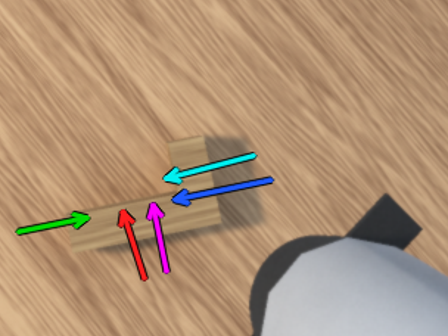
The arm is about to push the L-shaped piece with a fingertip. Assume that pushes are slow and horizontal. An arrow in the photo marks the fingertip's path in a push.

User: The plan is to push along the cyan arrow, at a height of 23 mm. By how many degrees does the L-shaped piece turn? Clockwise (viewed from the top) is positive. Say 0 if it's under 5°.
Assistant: -15
